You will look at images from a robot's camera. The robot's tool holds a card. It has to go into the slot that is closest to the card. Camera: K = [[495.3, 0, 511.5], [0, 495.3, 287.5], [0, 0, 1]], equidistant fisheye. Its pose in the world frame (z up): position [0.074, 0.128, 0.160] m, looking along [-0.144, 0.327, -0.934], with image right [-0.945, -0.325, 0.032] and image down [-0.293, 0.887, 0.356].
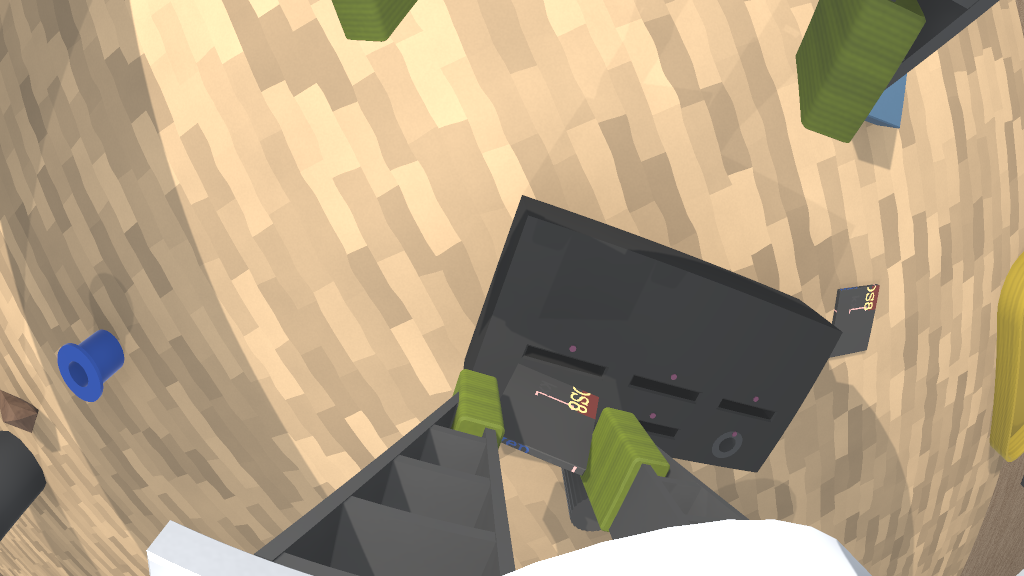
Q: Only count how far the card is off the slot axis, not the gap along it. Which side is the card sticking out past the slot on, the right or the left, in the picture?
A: left
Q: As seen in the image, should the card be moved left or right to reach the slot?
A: Right
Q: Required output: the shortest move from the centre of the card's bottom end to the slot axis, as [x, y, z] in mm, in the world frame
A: [-4.5, -0.1, 0.0]
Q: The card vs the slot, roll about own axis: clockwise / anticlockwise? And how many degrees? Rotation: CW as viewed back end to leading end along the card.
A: 0°
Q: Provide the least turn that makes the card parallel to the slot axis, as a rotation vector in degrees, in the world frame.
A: [3, -16, 0]
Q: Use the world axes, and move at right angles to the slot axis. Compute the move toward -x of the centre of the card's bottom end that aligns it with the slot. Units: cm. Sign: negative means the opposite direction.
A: 0.45
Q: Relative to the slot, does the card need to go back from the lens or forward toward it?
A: Back from the lens, 2.4 mm.
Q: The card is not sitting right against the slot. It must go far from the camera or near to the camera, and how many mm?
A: Far from the camera, by 2.4 mm.
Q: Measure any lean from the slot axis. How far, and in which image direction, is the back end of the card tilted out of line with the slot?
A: 15° to the left
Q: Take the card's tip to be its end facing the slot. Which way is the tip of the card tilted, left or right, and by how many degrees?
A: Right, 15 degrees
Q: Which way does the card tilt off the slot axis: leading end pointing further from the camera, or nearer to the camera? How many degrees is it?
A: further, 6°
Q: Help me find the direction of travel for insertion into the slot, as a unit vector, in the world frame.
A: [0.00, 0.00, -1.00]
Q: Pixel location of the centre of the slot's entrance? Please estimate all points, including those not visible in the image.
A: (566, 362)
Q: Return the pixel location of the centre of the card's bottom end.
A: (557, 383)
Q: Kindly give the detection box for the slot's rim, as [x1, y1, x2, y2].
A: [524, 346, 606, 378]
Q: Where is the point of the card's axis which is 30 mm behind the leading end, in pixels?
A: (535, 447)
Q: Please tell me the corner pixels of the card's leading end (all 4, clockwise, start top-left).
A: (518, 363), (599, 396), (596, 402), (516, 369)
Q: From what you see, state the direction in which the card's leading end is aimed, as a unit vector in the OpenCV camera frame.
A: [0.24, -0.31, 0.92]
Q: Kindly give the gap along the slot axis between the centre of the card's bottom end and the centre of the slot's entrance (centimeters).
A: 1.36 cm
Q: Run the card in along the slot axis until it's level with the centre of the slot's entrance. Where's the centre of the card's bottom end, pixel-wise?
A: (552, 359)
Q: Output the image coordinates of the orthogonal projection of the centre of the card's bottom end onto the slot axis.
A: (572, 386)
